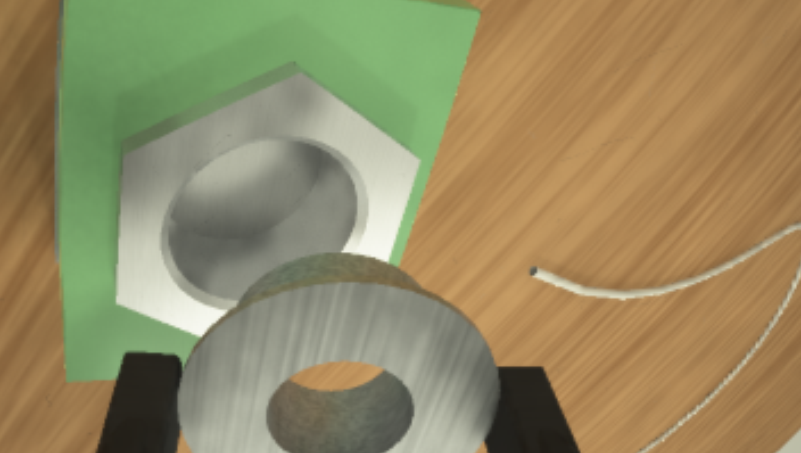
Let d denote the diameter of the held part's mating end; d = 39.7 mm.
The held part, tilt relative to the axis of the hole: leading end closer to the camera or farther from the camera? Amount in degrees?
13 deg farther
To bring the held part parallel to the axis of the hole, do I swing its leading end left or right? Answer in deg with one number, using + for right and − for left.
-13
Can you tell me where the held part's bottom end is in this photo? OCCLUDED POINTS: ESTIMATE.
(333, 343)
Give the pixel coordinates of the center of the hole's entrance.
(268, 231)
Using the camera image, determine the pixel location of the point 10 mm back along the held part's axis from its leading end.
(336, 378)
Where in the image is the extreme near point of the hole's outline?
(232, 155)
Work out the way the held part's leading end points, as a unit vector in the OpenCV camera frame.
[-0.02, -0.49, 0.87]
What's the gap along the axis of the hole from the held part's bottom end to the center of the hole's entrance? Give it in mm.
36.5 mm
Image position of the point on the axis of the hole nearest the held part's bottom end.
(320, 345)
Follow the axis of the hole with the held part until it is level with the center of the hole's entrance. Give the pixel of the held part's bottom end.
(279, 230)
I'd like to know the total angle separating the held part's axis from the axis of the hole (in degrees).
18
